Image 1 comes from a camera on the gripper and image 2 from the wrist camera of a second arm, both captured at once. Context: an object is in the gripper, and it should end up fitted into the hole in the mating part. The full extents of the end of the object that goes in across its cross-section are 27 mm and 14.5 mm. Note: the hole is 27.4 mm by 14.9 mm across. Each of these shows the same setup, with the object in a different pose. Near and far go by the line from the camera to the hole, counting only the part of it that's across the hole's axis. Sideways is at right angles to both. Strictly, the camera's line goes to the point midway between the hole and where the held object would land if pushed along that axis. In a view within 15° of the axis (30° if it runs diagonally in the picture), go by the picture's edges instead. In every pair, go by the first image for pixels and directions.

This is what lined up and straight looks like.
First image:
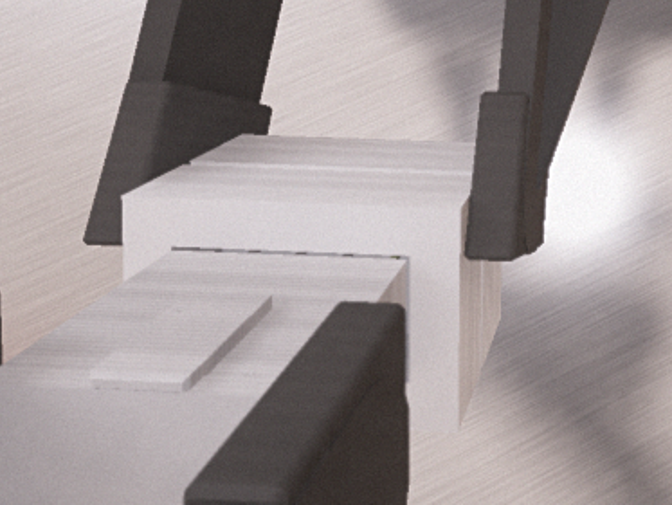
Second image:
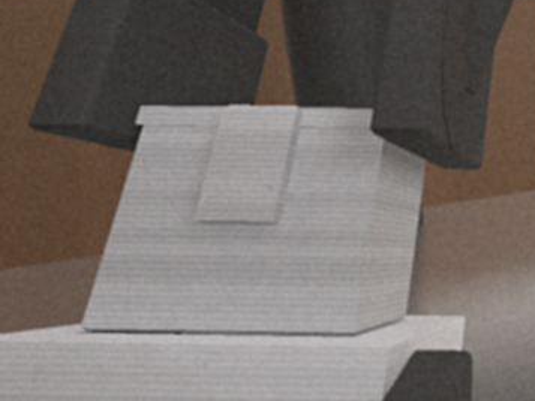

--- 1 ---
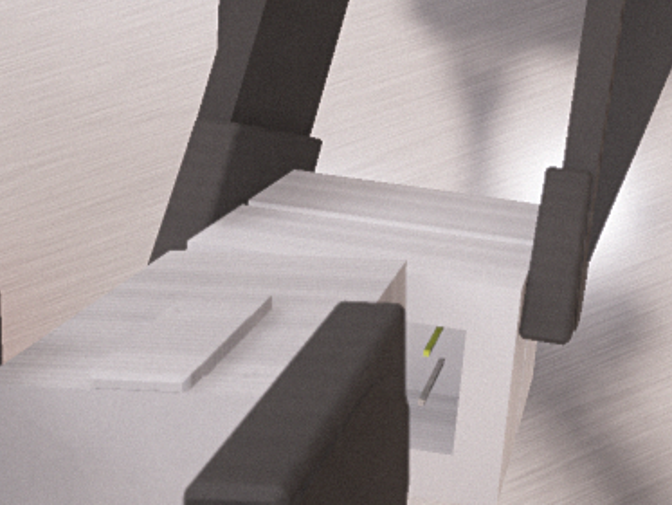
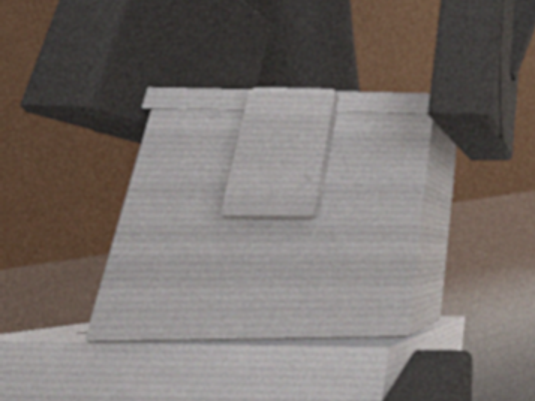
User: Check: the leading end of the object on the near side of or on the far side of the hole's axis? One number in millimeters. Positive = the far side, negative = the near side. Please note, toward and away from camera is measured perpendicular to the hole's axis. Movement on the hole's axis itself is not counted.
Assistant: -1.9

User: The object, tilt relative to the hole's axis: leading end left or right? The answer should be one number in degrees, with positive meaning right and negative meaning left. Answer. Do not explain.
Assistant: -0.8

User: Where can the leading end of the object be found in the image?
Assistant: [289, 315]

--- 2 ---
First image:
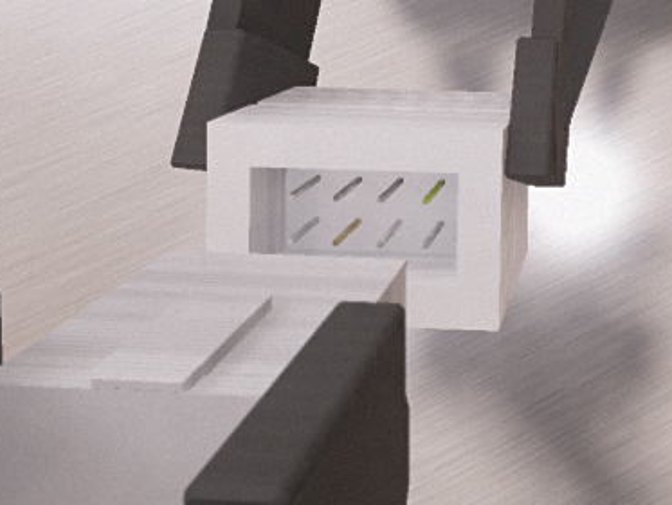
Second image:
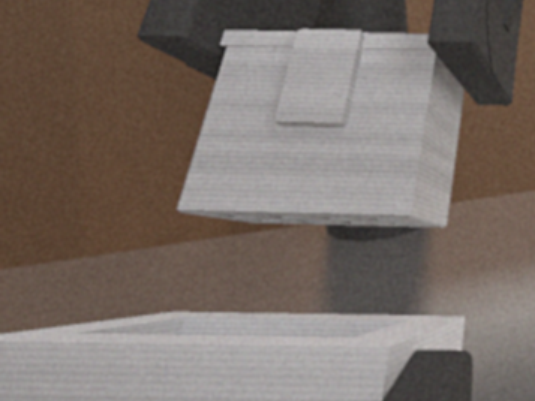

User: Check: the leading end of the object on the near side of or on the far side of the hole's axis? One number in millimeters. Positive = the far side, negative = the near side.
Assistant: 5.5

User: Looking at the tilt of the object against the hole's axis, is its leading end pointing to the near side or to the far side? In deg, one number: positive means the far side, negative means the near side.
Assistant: -1.7

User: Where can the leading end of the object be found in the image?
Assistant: [289, 315]

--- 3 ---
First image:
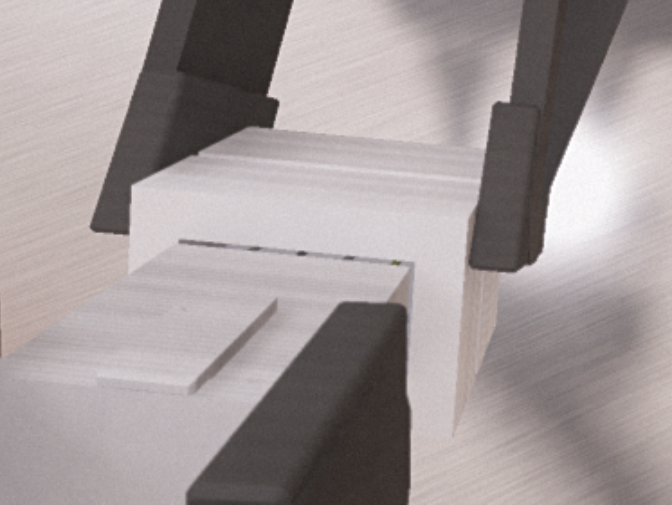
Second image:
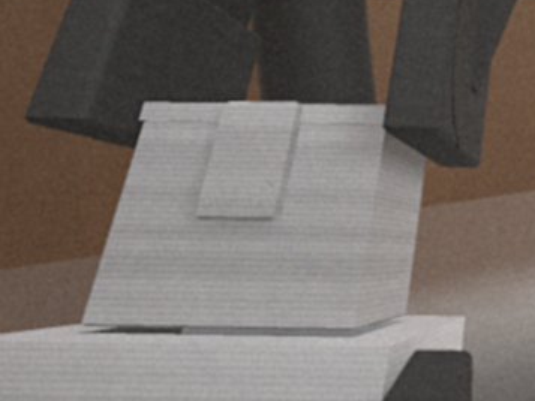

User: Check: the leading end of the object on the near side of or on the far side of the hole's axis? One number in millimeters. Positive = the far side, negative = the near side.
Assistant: -0.1

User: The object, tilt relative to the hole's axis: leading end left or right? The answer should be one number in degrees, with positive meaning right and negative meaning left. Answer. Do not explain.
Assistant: 0.0

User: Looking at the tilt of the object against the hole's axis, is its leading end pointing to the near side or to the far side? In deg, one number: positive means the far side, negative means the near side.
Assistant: -0.1

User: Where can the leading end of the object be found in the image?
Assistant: [290, 315]
